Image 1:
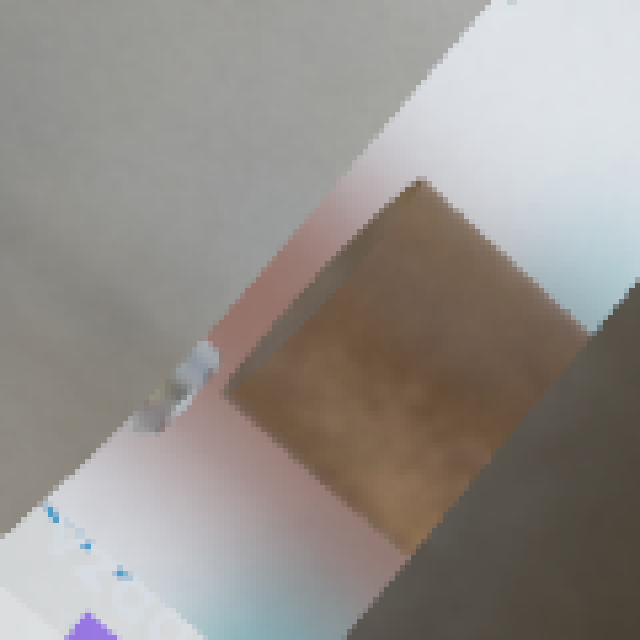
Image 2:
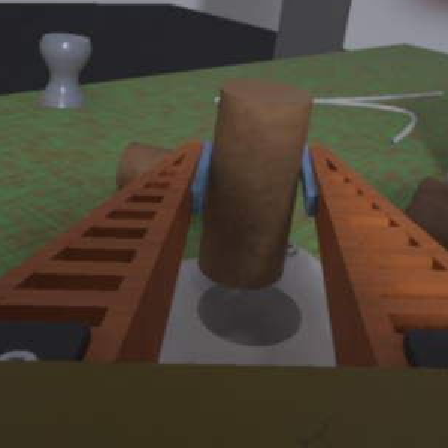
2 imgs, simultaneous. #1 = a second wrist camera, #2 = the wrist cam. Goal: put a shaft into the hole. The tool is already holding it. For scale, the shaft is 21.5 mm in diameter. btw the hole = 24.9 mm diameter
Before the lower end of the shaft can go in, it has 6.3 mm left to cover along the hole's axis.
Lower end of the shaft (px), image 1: (322, 285)
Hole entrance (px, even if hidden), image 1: (199, 295)
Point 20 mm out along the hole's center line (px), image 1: (414, 486)
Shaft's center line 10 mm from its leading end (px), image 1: (423, 376)
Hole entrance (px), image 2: (250, 310)
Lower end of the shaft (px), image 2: (240, 264)
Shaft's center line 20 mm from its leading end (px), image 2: (251, 190)
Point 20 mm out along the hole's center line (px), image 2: (262, 234)
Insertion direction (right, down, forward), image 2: [-0.15, 0.96, 0.25]
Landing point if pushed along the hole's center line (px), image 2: (237, 286)
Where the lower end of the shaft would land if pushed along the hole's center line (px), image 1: (257, 226)
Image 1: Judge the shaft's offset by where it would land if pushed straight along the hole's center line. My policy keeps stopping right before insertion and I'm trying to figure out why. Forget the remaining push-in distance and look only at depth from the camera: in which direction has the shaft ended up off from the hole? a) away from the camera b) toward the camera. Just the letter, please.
a
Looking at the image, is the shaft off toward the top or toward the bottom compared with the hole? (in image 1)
It's off toward the top of the image.
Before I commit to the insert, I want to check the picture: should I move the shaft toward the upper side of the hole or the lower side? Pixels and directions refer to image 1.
Move it toward the lower side in the picture.
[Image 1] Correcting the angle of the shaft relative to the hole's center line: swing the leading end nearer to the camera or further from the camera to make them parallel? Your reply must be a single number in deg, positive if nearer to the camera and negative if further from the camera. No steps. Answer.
0
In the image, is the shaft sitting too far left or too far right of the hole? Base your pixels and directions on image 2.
Left
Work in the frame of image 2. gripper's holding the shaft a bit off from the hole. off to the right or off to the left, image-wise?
to the left
